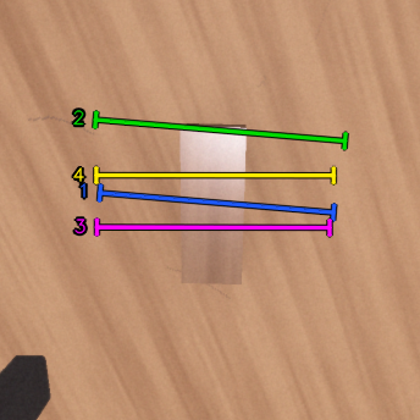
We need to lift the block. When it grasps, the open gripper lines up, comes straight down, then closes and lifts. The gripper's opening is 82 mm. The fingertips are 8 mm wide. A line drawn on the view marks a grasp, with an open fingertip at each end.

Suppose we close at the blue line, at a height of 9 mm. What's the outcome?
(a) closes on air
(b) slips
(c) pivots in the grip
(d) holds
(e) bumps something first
d
